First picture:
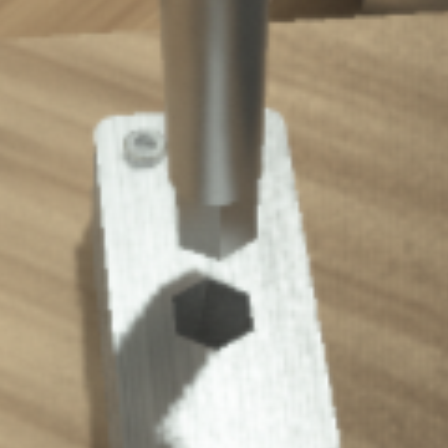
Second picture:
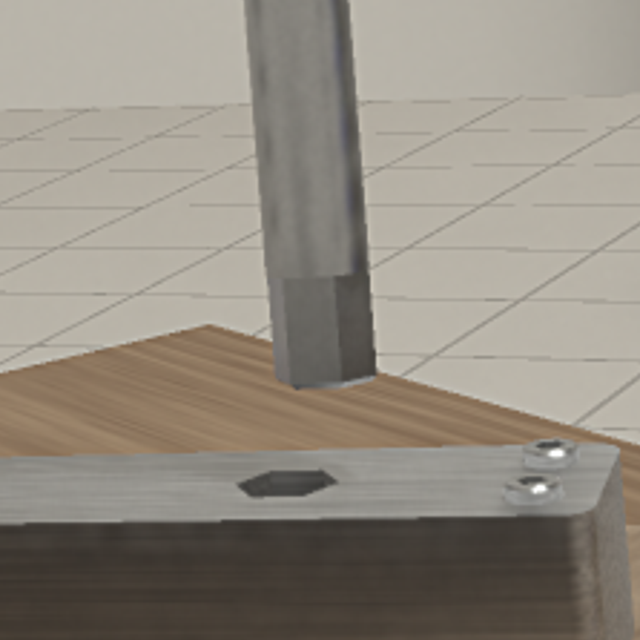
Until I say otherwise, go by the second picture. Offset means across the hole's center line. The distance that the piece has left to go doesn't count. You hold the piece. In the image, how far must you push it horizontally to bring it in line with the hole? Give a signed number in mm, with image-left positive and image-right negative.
+4.3 mm
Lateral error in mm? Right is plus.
4.3 mm
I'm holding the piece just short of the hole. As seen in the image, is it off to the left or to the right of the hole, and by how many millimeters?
To the right, 4.3 mm
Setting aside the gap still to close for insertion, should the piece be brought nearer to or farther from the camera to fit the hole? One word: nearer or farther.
farther
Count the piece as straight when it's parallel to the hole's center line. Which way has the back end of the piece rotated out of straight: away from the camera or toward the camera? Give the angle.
Away from the camera, 6°
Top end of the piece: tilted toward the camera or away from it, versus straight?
Away
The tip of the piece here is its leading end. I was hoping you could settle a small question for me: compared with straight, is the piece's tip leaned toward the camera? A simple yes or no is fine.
Yes
